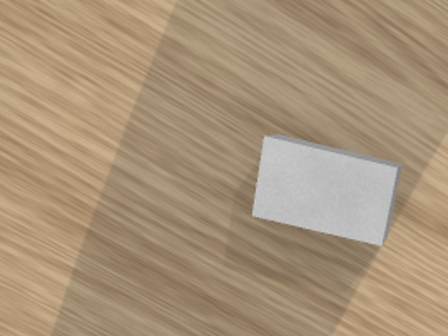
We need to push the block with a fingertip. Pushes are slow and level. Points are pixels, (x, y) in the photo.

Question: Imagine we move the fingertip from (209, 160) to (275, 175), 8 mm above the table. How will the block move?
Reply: It slides along with almost no turn.
